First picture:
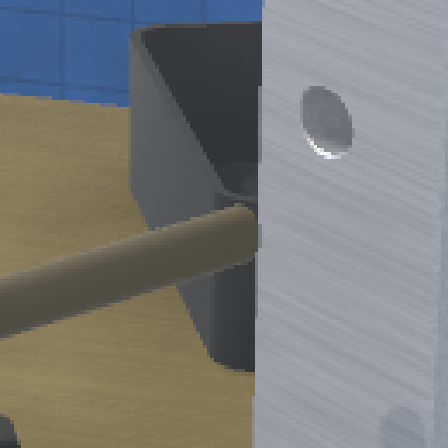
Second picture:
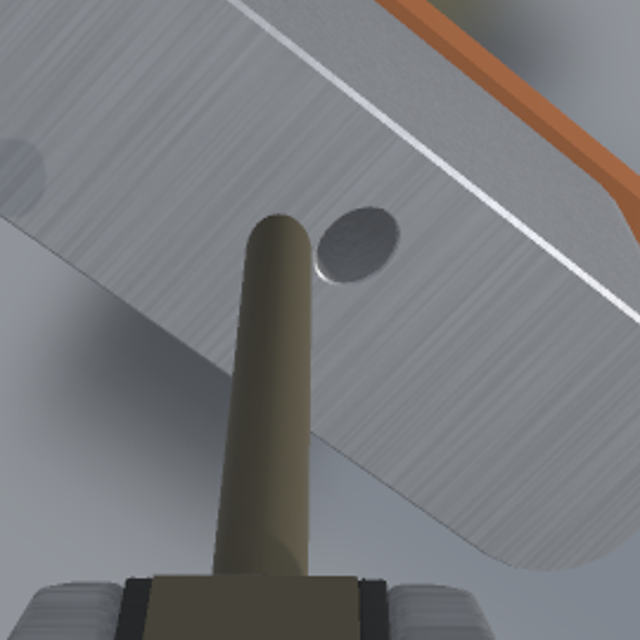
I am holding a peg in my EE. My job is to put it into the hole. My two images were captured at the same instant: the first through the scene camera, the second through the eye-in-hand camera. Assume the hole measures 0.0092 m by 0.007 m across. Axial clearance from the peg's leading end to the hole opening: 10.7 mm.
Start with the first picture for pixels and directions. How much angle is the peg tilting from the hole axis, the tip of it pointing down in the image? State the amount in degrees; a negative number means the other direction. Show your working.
Tip at (240, 234)
20 mm back along its center line: (82, 283)
If it were straight, that would be at (78, 269)
The difference has a component of 13.8 px down in the image
At about 9.84 px/mm, that's 13.8 / 9.84 = 1.4 mm
Its tail end leans asin(1.4 / 20) = 4° that way, so its tip points up in the image
So: -4

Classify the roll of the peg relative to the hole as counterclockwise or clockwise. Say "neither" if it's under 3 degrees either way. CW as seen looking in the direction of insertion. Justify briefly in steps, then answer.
Across its tip, its midline runs from (229, 209) to (252, 259)
Matched to the hole, that would run from (239, 208) to (241, 260)
So it's rolled about 41° counterclockwise
So: Counterclockwise

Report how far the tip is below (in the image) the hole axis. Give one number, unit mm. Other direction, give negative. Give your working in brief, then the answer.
Tip at (240, 234), hole at (324, 121)
Gap along the axis ≈ 10.7 mm
Pushed straight in, it lands at (322, 216)
Its miss has a component of 92.4 px down in the image
Scale that way ≈ 9.45 px/mm
Offset = 92.4 / 9.45 = 9.8 mm
So: 9.8

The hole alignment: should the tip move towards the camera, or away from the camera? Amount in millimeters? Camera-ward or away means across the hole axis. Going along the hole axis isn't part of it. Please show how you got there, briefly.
The first picture: tip at (240, 234), hole at (324, 121)
The second picture: tip at (278, 255), hole at (357, 246)
Let g be the gap along the axis, d the offset away from the first picture's camera, and s the offset downward in the first picture
s ≈ 9.8 mm
In the first picture it looks 10.9 mm out along the axis: 0.82 g + 0.57 d - 0.01 s = 10.9
In the second picture it looks -0.4 mm out along the axis: 0.58 g - 0.73 d - 0.37 s = -0.4
Solving: g = 10.6 mm, d = 4.0 mm
So: 4.0 mm towards

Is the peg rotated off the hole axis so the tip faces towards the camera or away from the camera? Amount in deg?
0 degrees
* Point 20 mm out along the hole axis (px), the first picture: (166, 153)
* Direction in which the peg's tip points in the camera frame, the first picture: [0.84, -0.24, 0.48]
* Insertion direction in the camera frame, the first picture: [0.86, -0.17, 0.48]
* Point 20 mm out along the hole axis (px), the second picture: (380, 395)
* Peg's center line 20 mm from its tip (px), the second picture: (269, 423)
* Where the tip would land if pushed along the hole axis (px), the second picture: (275, 187)

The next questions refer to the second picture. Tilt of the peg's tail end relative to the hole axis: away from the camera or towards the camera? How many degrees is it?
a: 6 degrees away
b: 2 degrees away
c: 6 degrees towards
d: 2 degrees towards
d

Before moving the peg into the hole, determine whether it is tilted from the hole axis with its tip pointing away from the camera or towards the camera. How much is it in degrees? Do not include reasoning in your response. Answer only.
2 degrees away
